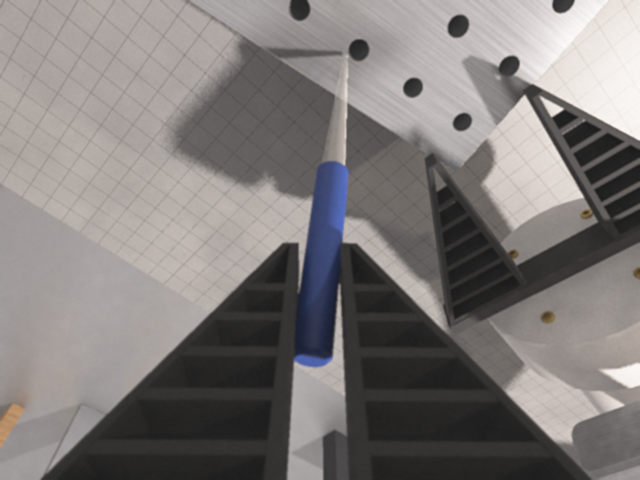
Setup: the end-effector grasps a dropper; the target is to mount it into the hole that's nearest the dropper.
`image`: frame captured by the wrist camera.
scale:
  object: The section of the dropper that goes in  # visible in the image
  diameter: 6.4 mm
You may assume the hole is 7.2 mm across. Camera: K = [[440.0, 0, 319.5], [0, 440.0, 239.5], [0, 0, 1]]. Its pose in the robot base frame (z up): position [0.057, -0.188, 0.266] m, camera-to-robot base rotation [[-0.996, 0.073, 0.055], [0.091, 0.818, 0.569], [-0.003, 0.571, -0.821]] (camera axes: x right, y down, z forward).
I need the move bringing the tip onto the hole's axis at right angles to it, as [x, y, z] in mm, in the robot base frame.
[-4.5, -1.1, 0.0]
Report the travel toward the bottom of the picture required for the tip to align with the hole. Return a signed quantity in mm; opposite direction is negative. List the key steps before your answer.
Tip at (345, 56), hole at (358, 50)
Gap along the axis ≈ 1.6 mm
Pushed straight in, it lands at (345, 54)
Its miss has a component of 4.7 px toward the bottom of the picture
Scale that way ≈ 3.14 px/mm
Offset = 4.7 / 3.14 = 1.5 mm
Answer: -1.5
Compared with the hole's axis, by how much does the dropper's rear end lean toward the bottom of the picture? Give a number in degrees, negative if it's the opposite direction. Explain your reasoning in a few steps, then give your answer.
Tip at (345, 56)
50 mm back along its center line: (334, 157)
If it were straight, that would be at (355, 102)
The difference has a component of 58.4 px toward the bottom of the picture
At about 3.75 px/mm, that's 58.4 / 3.75 = 15.6 mm
Its rear end leans asin(15.6 / 50) = 18° that way, so its tip points toward the top of the picture
Answer: 18
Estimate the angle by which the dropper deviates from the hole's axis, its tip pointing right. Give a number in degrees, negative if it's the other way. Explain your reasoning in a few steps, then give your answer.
Tip at (345, 56)
50 mm back along its center line: (334, 157)
If it were straight, that would be at (355, 102)
The difference has a component of 18.5 px left
At about 3.9 px/mm, that's 18.5 / 3.9 = 4.7 mm
Its rear end leans asin(4.7 / 50) = 5° that way, so its tip points right
Answer: 5
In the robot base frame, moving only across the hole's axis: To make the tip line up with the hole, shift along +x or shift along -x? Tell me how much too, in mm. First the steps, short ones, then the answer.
Move right ≈ 4.4 mm, along [-1.00, 0.09, 0.00]
Move toward the bottom of the picture ≈ -1.5 mm, along [0.09, 1.00, 0.00]
x: 4.4 × -1.0 + -1.5 × 0.09 = -4.5 mm
Answer: -x, 4.5 mm
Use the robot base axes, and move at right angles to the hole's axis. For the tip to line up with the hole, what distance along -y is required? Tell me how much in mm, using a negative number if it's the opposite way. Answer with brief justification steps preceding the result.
Move right ≈ 4.4 mm, along [-1.00, 0.09, 0.00]
Move toward the bottom of the picture ≈ -1.5 mm, along [0.09, 1.00, 0.00]
y: 4.4 × 0.09 + -1.5 × 1.0 = -1.1 mm
Answer: 1.1
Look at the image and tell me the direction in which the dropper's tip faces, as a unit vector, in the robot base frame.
[-0.12, -0.30, -0.95]
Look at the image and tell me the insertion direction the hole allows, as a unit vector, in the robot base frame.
[0.00, 0.00, -1.00]
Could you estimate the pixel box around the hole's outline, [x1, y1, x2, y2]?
[348, 38, 369, 61]
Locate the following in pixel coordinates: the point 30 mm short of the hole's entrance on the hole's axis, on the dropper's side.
(366, 73)
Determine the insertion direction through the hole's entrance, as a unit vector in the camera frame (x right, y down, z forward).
[0.00, -0.57, 0.82]
